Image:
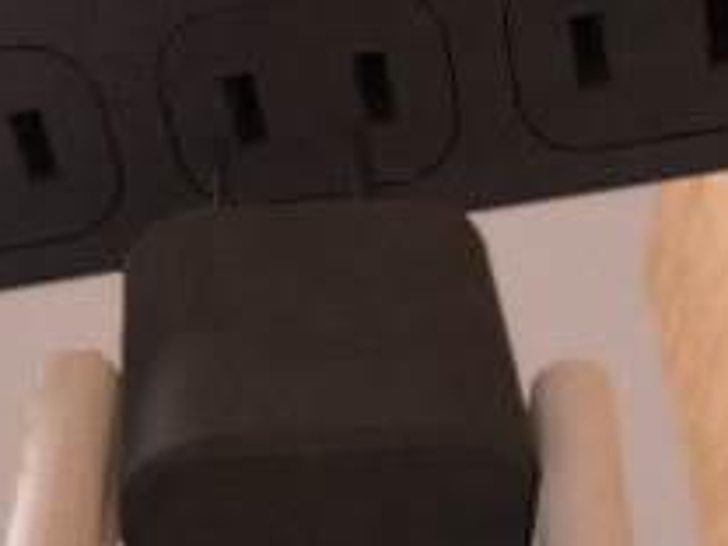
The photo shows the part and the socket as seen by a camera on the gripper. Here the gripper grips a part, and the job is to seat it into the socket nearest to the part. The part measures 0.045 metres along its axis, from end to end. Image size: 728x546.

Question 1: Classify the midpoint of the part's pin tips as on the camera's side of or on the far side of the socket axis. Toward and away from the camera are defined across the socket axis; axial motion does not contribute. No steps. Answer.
Far side
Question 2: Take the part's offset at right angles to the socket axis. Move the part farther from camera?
No
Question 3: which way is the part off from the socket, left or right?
left
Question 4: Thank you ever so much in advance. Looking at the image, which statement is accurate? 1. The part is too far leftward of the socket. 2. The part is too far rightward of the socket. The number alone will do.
1
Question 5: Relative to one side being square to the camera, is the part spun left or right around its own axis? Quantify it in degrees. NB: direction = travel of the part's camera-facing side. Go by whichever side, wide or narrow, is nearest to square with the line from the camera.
6 degrees right
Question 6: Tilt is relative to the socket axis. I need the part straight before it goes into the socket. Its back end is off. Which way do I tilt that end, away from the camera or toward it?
Toward the camera.
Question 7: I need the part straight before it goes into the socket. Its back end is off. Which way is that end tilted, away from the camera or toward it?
Away from the camera.
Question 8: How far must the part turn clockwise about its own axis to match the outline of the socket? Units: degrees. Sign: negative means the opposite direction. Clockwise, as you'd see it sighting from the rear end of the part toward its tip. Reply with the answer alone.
-11
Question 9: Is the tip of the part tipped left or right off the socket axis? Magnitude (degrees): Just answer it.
3 degrees left
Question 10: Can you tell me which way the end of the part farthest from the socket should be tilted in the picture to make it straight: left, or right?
Left
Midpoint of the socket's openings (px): (309, 99)
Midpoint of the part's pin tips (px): (289, 155)
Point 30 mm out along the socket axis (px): (316, 285)
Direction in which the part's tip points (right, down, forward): [-0.09, -0.57, 0.82]
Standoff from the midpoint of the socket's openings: 7.2 mm
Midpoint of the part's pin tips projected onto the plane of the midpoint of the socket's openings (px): (288, 116)
